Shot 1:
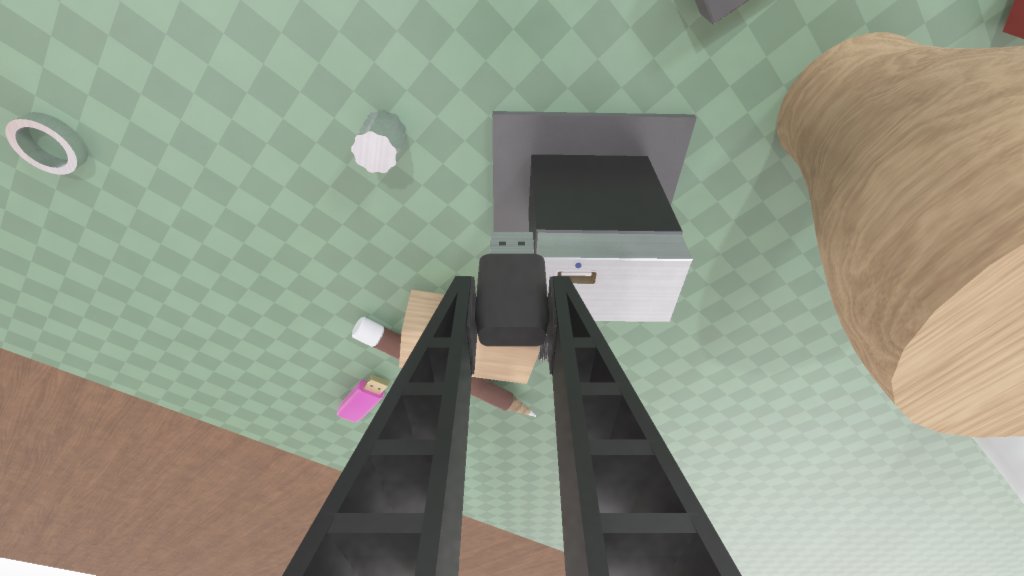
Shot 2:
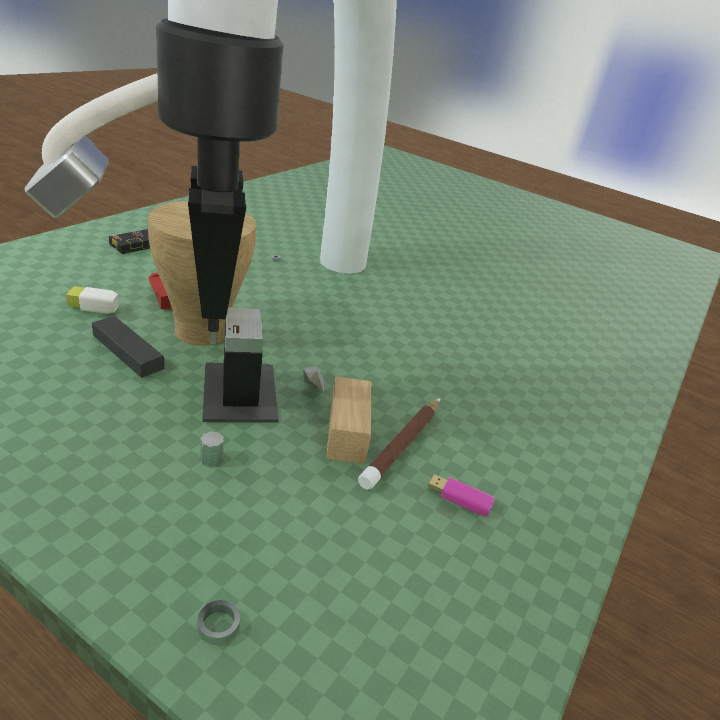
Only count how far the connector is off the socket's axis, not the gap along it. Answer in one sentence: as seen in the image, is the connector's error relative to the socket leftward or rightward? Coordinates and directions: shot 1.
Its error is leftward.
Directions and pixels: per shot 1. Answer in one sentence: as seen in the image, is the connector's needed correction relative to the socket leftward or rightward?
Its needed correction is rightward.
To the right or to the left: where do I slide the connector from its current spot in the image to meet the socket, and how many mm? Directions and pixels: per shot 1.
To the right, 19 mm
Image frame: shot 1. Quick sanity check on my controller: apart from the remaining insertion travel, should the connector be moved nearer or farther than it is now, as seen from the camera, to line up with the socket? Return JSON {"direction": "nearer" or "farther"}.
{"direction": "farther"}
